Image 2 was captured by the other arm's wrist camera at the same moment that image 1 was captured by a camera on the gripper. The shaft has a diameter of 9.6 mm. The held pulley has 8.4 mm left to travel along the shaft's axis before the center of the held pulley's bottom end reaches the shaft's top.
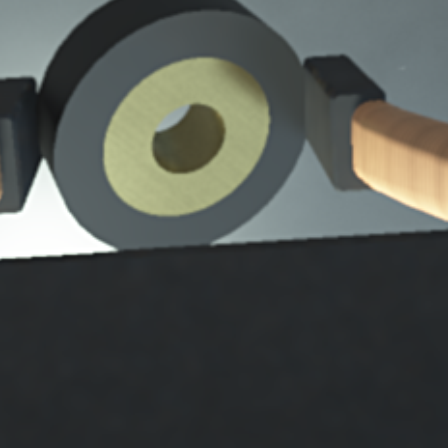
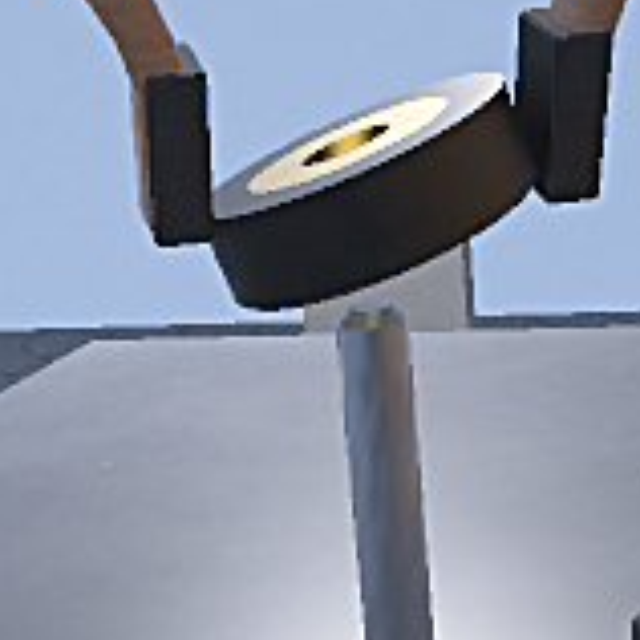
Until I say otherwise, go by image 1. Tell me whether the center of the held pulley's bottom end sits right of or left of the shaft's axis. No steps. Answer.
left
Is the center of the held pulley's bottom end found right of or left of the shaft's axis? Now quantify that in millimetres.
left, 2.7 mm
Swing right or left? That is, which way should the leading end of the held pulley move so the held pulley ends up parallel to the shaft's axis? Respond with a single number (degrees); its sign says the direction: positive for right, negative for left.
+17.5
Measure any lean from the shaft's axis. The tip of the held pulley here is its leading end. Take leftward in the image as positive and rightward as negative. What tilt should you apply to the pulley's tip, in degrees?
-17.5°
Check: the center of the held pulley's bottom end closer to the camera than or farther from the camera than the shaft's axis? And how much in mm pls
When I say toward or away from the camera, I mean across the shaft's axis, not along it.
farther, 0.1 mm
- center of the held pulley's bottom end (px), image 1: [158, 99]
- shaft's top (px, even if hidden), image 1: [171, 72]
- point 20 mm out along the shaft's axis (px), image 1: [180, 135]
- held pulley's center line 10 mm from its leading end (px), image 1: [181, 129]
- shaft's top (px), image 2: [370, 306]
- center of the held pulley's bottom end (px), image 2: [384, 238]
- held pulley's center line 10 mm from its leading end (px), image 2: [354, 166]
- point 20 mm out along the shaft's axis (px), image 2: [356, 149]
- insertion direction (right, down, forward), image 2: [0.12, 0.94, 0.33]
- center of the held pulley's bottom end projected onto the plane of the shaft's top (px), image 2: [389, 302]
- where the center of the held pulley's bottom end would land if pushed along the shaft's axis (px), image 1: [155, 75]
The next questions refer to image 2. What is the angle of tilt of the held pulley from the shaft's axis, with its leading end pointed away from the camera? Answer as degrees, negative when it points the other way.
+4.1
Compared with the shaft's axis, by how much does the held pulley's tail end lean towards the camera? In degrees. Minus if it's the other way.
+4.1
